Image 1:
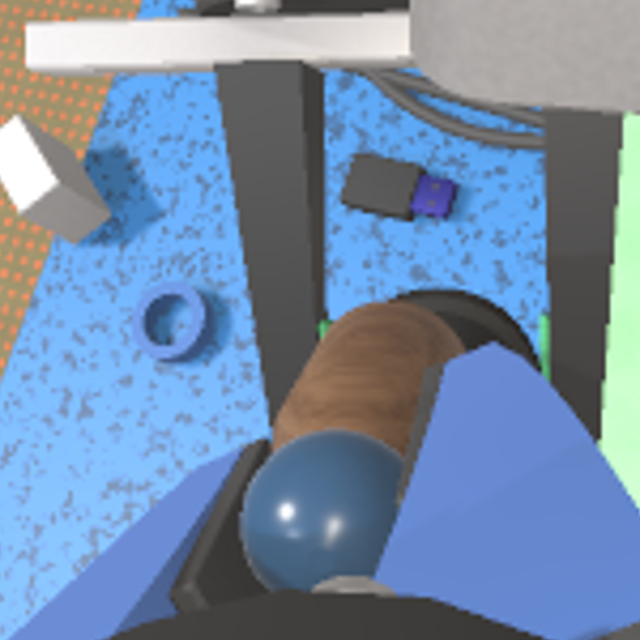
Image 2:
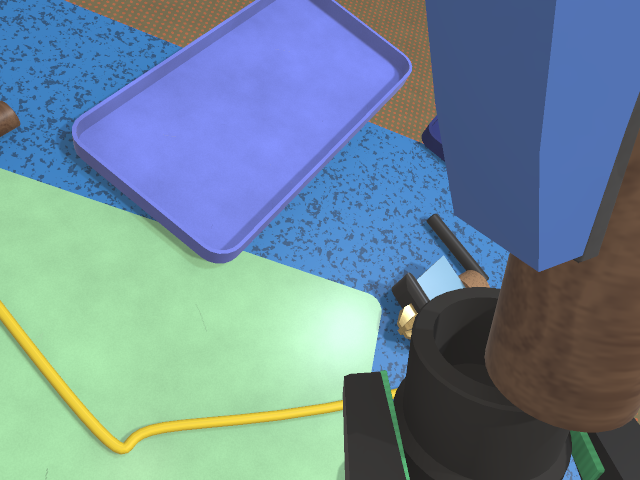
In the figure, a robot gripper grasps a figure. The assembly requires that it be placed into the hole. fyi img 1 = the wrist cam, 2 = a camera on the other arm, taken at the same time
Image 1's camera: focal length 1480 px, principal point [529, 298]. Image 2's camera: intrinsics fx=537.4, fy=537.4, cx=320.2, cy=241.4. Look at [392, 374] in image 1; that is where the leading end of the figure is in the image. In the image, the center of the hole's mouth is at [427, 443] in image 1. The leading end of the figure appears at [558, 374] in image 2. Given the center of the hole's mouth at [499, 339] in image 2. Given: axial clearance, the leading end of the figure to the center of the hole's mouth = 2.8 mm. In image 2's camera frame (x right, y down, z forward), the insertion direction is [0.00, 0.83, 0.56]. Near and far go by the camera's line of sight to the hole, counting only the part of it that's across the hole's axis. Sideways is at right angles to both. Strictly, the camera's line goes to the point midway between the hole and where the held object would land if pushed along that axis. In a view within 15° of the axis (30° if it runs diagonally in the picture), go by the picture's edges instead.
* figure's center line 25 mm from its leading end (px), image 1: [362, 451]
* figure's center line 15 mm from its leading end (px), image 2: [595, 273]
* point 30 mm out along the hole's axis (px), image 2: [552, 133]
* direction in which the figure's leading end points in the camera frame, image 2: [-0.02, 0.84, 0.54]
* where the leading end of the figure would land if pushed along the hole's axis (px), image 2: [553, 389]
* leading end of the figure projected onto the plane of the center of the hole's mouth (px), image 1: [394, 367]
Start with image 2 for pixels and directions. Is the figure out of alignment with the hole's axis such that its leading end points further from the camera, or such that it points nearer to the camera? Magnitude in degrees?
1 degree nearer
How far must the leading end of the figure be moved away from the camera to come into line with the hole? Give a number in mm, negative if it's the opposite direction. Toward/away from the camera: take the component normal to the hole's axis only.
6
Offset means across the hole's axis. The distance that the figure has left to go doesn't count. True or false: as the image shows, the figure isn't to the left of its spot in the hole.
True
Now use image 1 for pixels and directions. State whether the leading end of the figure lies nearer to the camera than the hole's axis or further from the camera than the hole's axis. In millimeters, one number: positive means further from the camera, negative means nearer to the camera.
-8
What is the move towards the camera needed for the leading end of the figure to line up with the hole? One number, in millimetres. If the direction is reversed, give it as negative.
-8
